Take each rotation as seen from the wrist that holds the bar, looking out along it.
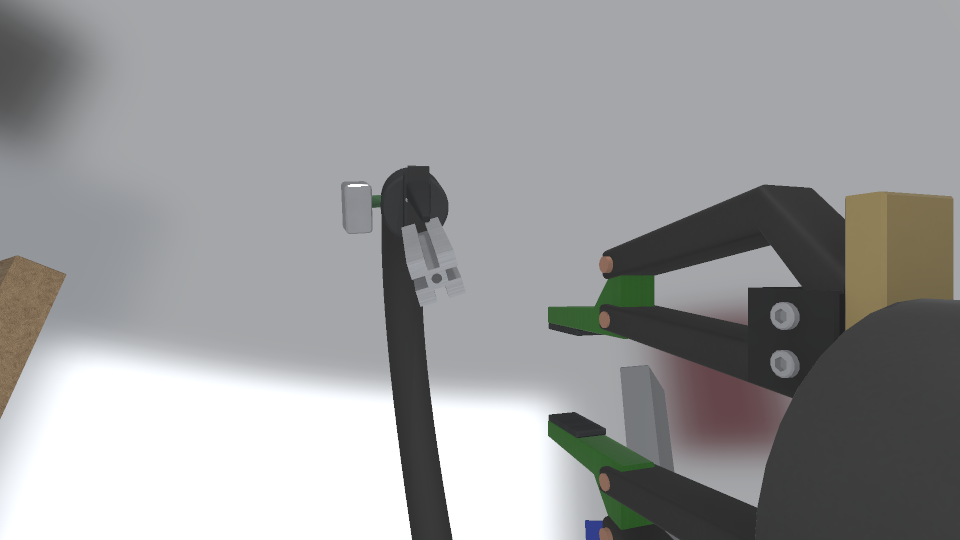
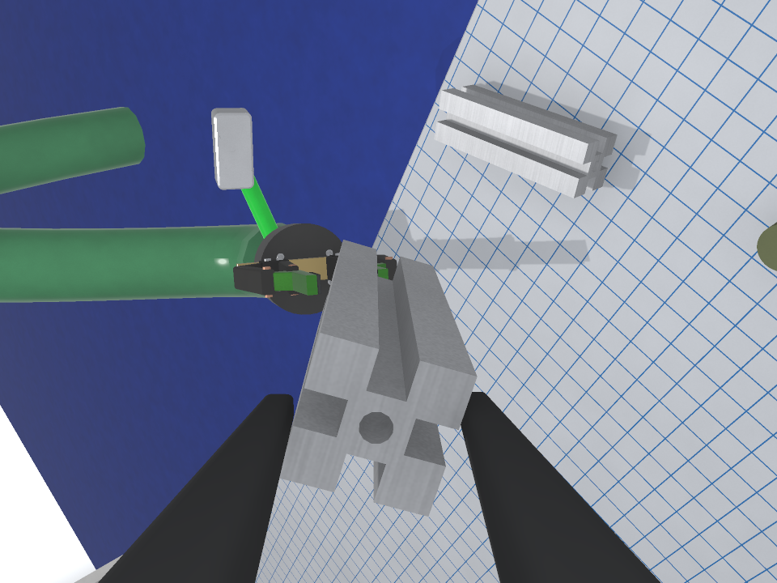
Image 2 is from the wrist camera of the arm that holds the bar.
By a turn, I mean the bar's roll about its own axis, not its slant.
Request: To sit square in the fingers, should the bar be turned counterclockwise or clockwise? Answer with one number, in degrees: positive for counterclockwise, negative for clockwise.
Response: 17
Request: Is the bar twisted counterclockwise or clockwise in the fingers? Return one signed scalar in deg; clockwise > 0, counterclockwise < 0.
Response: 17
